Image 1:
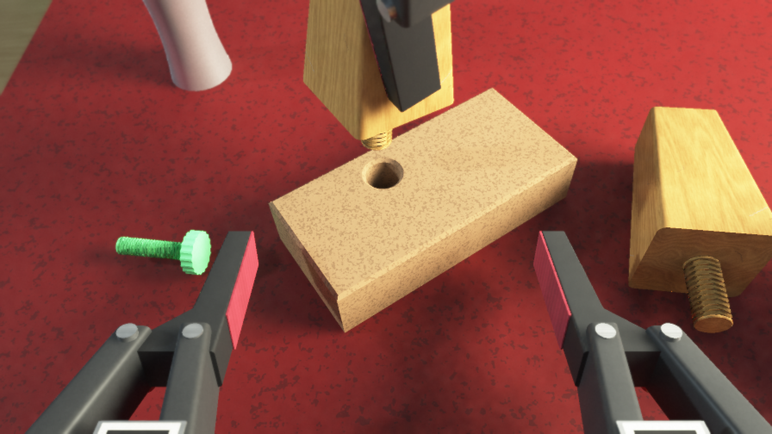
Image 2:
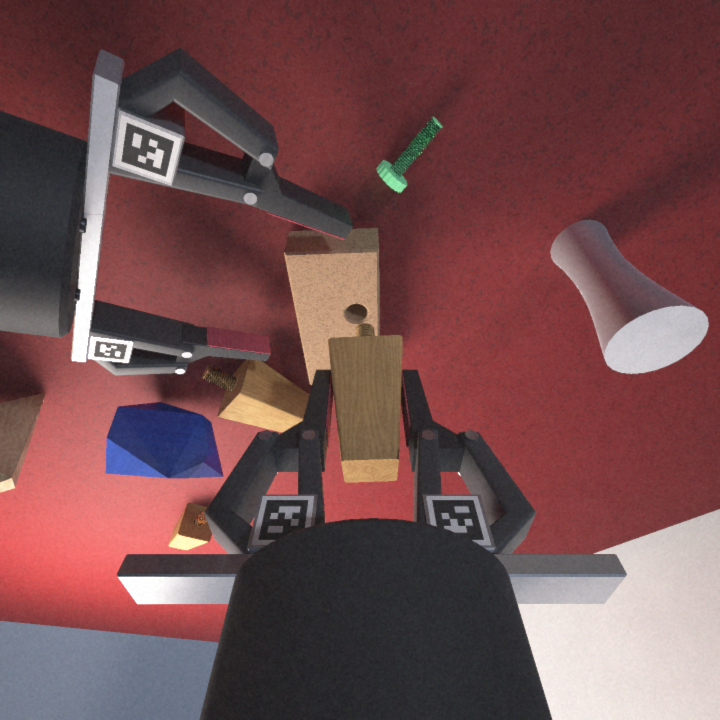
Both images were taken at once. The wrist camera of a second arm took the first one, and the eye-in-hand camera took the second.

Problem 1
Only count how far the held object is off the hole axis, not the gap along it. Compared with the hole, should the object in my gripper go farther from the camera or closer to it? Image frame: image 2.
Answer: It should go closer to the camera.

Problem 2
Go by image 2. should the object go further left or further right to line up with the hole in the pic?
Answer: further left

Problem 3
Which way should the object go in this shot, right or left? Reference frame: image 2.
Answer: It should go left.

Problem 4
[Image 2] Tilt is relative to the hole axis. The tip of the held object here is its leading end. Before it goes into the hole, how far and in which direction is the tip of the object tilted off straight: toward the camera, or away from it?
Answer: 6° toward the camera
